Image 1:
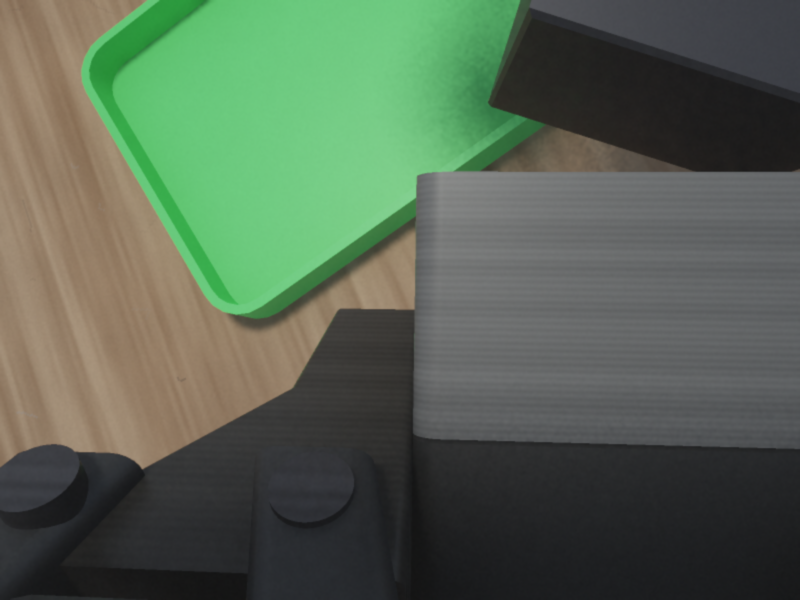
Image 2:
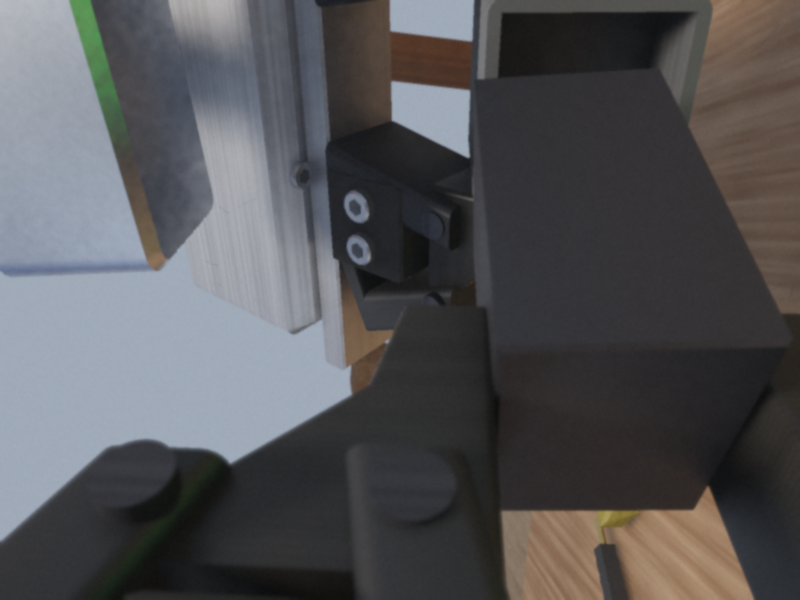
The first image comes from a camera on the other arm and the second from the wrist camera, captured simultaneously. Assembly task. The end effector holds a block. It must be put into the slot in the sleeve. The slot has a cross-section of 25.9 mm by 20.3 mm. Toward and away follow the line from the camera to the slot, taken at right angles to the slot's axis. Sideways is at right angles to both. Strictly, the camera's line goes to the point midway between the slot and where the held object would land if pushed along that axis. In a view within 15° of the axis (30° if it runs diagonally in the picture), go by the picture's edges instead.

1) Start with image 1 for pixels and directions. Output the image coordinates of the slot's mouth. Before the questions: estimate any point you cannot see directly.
[606, 200]

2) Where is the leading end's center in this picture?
[658, 118]

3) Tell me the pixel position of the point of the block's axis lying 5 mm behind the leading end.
[679, 51]

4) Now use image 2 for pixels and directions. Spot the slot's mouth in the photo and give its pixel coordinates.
[582, 134]

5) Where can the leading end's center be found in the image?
[553, 170]

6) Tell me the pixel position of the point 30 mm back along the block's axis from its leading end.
[602, 397]

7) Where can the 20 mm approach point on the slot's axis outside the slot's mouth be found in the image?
[623, 197]

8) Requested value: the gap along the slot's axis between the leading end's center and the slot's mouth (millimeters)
5.3 mm

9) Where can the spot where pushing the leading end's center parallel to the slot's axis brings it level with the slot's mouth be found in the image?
[547, 156]

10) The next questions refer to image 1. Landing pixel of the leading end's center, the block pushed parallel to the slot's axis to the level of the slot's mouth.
[656, 193]

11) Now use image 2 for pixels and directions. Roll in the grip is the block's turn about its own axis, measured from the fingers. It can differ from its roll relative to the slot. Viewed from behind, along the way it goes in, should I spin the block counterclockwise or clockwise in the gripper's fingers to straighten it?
clockwise

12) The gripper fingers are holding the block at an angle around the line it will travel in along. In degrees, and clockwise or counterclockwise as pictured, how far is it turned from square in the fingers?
3 degrees, counterclockwise

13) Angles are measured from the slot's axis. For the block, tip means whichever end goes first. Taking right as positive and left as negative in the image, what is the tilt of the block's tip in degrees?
8°

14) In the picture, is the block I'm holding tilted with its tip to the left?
No

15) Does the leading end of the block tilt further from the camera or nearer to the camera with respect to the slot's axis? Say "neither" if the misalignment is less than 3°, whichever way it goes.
nearer

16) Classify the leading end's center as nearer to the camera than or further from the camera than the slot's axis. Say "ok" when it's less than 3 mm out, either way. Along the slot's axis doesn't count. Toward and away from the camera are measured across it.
ok
